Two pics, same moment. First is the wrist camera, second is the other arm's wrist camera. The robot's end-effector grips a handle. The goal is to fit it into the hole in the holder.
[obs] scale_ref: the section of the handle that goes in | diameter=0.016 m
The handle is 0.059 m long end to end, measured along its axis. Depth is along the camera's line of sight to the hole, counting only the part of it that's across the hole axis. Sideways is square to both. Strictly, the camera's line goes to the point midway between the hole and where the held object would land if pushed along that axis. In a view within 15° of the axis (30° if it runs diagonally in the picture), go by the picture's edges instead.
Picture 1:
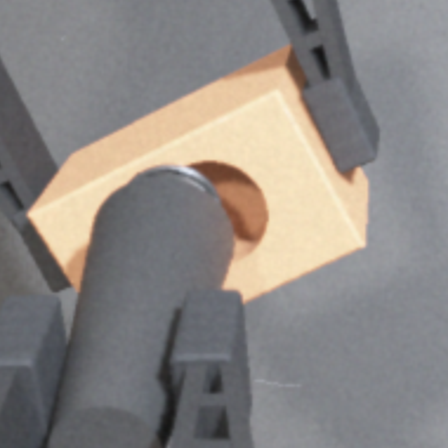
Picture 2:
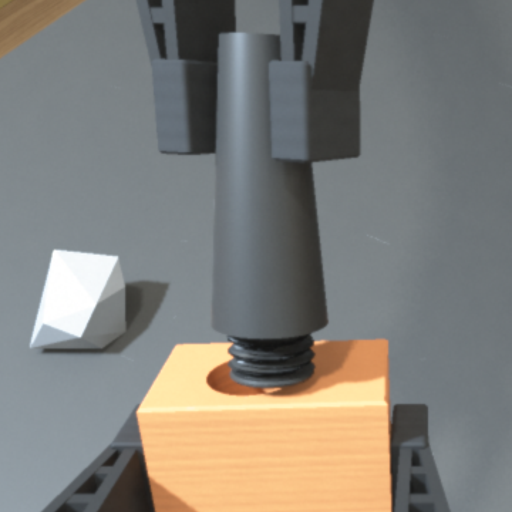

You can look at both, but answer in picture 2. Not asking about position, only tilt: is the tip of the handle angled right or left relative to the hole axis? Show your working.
Tip at [272, 375]
50 mm back along its center line: [261, 92]
If it were straight, that would be at [243, 94]
The difference has a component of 19.5 px right
At about 6.28 px/mm, that's 19.5 / 6.28 = 3.1 mm
Its back end leans asin(3.1 / 50) = 4° that way, so its tip points left
Final answer: left
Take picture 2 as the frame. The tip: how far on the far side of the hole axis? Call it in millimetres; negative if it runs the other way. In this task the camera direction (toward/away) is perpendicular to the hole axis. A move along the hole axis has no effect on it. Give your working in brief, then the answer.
Picture 2: tip at [272, 375], hole at [253, 374]
Picture 1: tip at [172, 208], hole at [212, 214]
Let g be the gap along the axis, d the offset away from picture 2's camera, and s the offset to the right in picture 2
s ≈ 3.6 mm
In picture 2 it looks -0.6 mm out along the axis: 0.9 g + 0.43 d - 0.01 s = -0.6
In picture 1 it looks -6.0 mm across the axis (right is positive): 0.86 d - 0.51 s = -6.0
Solving: g = 1.7 mm, d = -4.8 mm
Final answer: -4.8
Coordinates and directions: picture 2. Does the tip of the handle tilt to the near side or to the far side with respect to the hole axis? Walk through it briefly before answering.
If it were straight, the handle would be seen about 64° from end-on
It's seen about 71° from end-on
Its back end leans 71 - 64 = 7° to the far side, so its tip points to the near side
Final answer: near side
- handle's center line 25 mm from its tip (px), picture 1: [148, 294]
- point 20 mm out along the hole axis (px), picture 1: [193, 264]
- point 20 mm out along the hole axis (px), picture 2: [241, 275]
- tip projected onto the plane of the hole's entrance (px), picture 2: [273, 383]
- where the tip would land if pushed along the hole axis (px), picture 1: [173, 204]
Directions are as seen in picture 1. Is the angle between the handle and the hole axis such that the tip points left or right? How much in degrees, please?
4° left
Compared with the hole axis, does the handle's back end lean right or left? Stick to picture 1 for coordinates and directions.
right
